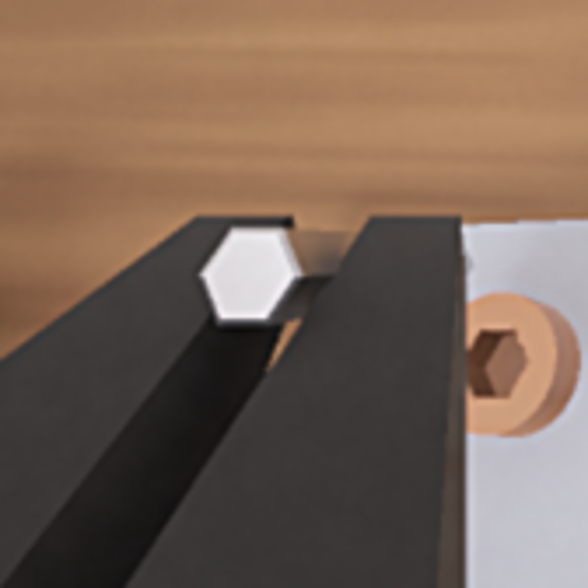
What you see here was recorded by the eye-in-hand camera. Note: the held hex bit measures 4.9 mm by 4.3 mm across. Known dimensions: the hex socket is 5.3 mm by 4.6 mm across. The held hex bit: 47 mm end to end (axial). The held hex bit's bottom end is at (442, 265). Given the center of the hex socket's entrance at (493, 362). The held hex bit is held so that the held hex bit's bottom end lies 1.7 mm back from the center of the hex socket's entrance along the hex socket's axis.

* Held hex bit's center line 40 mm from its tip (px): (292, 274)
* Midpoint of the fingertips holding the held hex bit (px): (338, 245)
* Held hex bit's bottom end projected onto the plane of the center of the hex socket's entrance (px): (450, 268)
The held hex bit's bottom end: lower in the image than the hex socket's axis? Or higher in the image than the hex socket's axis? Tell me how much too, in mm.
Higher, 5 mm
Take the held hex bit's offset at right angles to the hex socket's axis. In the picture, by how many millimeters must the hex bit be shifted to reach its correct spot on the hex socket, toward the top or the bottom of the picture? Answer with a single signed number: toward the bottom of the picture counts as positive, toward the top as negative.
+5 mm
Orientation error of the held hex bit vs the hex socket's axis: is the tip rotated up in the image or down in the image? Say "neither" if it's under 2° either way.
Up
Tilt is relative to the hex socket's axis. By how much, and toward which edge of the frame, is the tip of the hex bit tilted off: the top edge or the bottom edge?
4° toward the top edge
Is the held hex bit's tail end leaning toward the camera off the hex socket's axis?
Yes
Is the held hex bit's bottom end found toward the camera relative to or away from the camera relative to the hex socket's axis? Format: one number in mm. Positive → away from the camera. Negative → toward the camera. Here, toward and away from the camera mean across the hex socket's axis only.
6
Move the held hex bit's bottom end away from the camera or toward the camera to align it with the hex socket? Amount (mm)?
Toward, 6 mm
